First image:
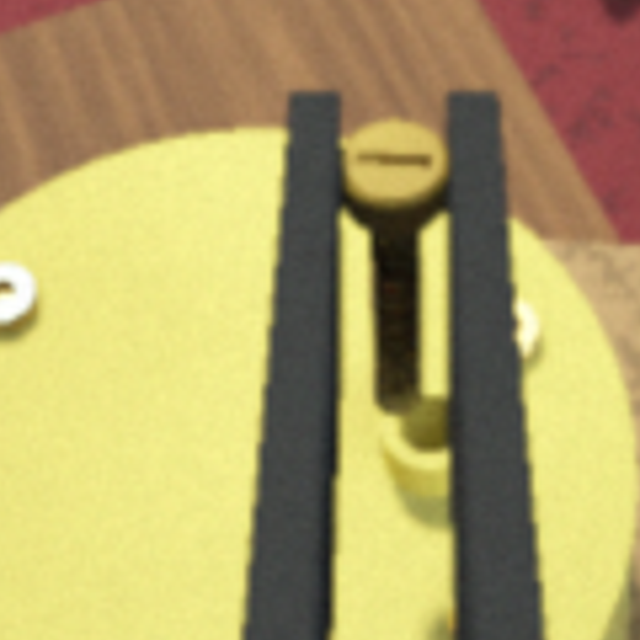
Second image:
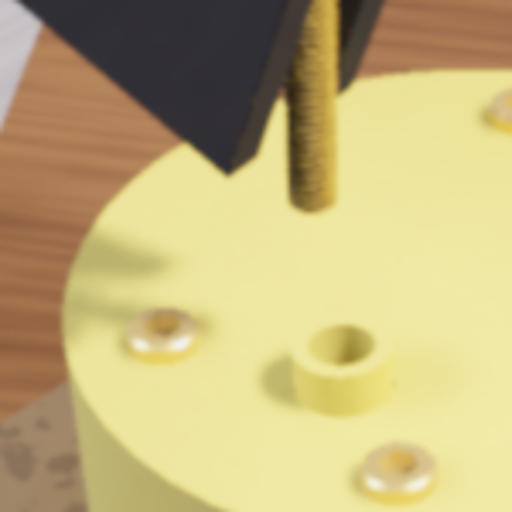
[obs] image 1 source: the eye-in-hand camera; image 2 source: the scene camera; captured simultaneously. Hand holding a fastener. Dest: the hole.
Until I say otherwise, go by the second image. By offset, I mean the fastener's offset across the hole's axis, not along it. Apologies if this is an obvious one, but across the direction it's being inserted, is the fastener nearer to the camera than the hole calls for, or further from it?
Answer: further

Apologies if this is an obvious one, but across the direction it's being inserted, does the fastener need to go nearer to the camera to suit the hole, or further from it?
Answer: nearer

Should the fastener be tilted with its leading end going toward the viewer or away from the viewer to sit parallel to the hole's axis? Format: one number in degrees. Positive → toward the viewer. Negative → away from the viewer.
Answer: 3

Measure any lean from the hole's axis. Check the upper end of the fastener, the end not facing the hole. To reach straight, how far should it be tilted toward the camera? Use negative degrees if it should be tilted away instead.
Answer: -3°
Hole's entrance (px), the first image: (430, 424)
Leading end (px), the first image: (397, 396)
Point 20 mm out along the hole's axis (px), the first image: (425, 274)
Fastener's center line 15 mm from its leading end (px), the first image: (395, 267)
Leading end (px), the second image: (312, 200)
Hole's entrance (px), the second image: (342, 345)
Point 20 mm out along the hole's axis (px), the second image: (328, 125)
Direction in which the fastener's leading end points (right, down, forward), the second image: [-0.02, 0.75, 0.66]
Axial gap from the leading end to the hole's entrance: 10.5 mm
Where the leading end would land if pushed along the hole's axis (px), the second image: (319, 311)
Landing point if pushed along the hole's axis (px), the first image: (401, 471)
